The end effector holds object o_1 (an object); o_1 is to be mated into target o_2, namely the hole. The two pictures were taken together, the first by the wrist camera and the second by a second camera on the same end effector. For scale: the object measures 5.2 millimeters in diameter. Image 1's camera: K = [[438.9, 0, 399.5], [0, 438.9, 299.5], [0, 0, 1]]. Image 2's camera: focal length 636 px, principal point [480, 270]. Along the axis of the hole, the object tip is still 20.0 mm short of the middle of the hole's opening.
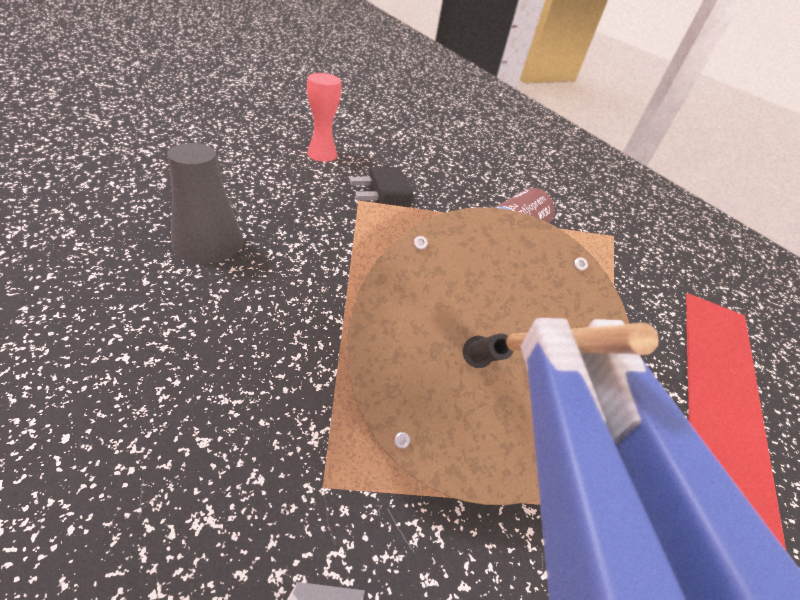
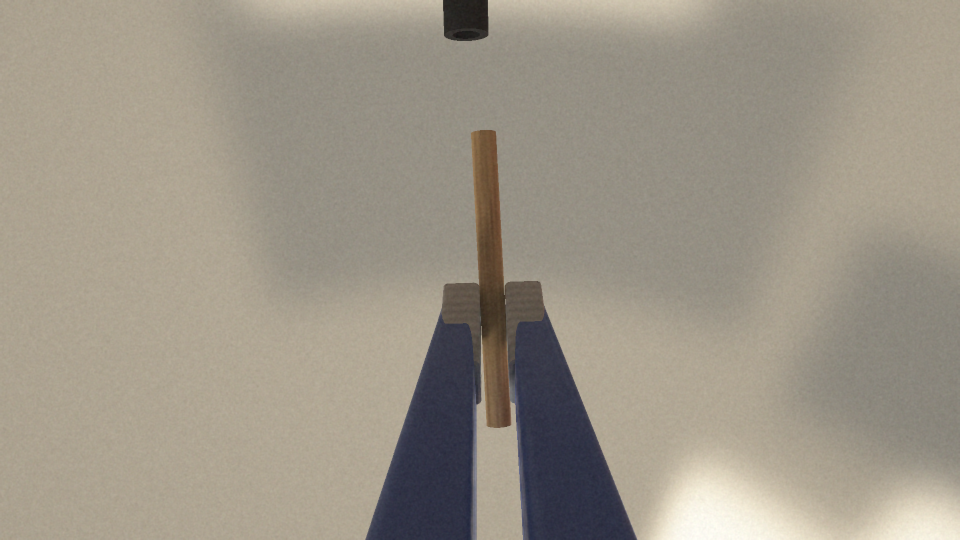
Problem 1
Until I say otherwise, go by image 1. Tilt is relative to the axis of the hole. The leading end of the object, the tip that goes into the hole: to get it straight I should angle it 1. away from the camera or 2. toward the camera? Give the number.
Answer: 2

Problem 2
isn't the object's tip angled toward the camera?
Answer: no

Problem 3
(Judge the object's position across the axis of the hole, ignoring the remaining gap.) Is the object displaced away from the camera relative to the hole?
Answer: No

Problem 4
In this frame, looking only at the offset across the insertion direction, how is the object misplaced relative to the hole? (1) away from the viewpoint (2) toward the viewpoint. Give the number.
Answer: 2

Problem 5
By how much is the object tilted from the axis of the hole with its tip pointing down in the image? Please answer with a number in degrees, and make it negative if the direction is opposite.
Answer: -4.1

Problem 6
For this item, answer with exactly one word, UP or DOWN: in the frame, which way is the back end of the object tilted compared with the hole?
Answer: DOWN
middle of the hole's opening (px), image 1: [501, 346]
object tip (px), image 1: [514, 342]
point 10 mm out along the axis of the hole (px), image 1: [512, 344]
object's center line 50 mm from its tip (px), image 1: [606, 339]
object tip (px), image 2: [483, 132]
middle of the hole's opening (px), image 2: [466, 34]
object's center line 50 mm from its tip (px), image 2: [496, 372]
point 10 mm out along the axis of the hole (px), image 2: [468, 84]
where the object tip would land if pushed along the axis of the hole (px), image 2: [480, 33]
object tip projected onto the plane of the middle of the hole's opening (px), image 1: [493, 347]

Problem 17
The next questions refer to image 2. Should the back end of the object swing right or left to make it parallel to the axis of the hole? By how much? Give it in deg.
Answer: left, 1.3 degrees
